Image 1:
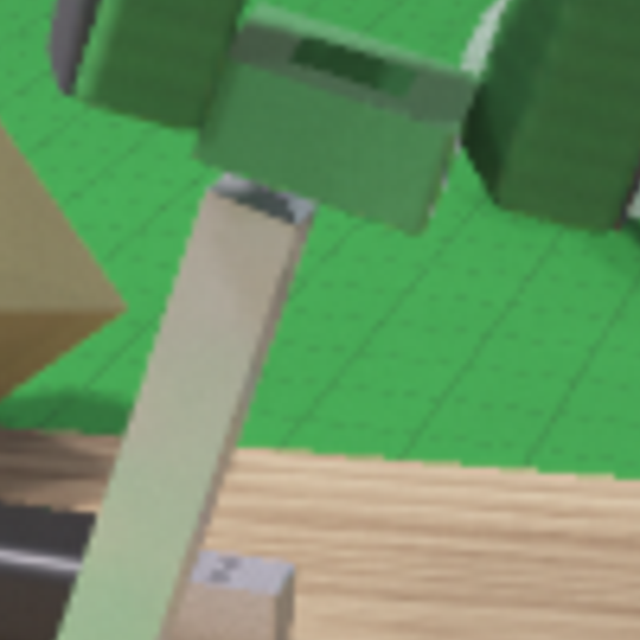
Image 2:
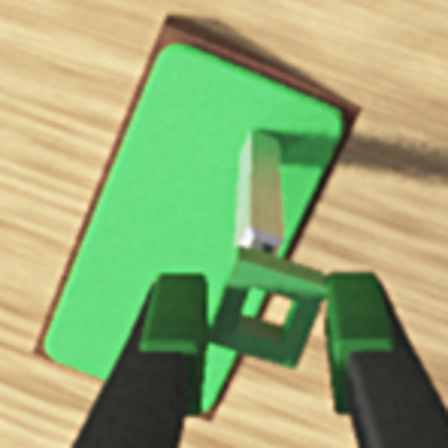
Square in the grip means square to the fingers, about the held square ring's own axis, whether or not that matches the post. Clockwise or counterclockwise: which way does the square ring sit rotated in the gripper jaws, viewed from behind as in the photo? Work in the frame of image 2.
Clockwise
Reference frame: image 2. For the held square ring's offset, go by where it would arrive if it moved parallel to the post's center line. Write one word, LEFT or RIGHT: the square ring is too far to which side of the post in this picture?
RIGHT
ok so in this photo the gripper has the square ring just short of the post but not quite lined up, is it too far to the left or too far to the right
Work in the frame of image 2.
too far to the right
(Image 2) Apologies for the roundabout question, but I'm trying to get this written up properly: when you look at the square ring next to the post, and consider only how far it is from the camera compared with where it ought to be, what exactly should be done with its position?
Move it closer to the camera
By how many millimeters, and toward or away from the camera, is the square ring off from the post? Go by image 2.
6.5 mm away from the camera.
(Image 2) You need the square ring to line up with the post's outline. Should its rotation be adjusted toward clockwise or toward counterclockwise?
It should be adjusted toward clockwise.
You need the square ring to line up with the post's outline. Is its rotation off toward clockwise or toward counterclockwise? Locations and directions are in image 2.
It's off toward counterclockwise.
